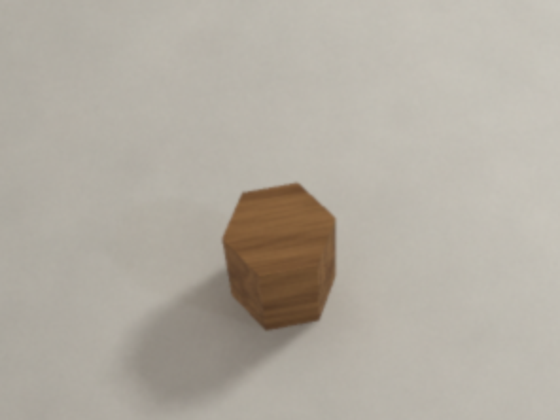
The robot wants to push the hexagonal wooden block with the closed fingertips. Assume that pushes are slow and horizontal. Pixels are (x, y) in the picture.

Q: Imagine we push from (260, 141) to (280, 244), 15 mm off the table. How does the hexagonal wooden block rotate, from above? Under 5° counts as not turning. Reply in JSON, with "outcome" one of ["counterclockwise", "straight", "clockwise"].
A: {"outcome": "straight"}
